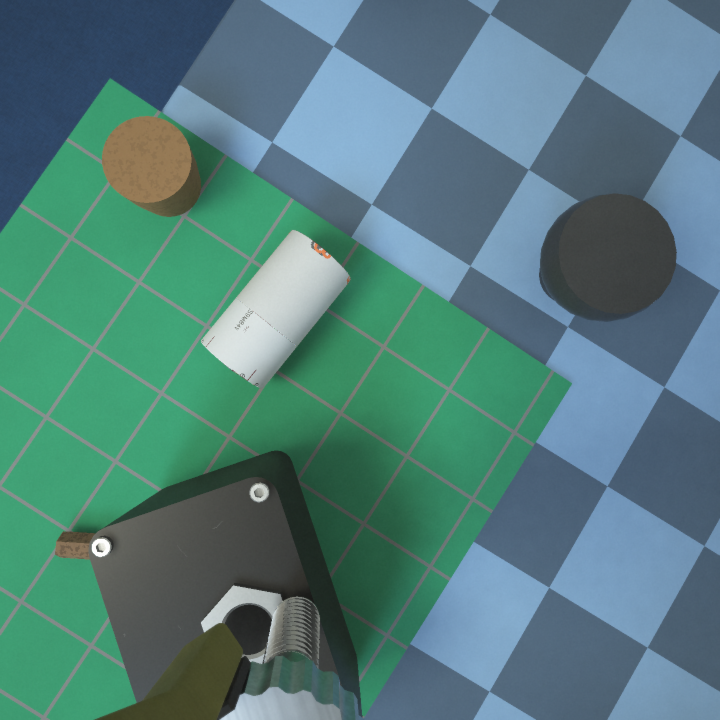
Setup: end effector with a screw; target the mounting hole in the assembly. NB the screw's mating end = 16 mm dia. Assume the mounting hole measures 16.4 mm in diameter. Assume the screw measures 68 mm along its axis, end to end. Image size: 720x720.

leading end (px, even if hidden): (296,619)
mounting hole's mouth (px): (248,631)
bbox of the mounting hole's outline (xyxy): [223, 606, 273, 656]
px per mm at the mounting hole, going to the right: 3.1
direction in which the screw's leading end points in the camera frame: [-0.06, 0.02, 1.00]
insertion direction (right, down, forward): [-0.05, 0.03, 1.00]

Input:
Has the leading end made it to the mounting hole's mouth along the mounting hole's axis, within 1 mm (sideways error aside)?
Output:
yes

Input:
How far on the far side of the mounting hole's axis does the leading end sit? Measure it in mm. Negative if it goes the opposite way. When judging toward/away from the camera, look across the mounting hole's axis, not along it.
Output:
-7.3

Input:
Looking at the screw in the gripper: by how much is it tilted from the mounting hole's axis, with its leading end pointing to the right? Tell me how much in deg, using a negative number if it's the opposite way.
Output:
-1

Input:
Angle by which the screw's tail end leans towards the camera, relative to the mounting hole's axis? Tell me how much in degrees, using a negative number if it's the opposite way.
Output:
-1

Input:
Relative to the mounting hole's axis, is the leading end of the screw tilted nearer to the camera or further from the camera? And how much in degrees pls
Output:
nearer, 1 deg
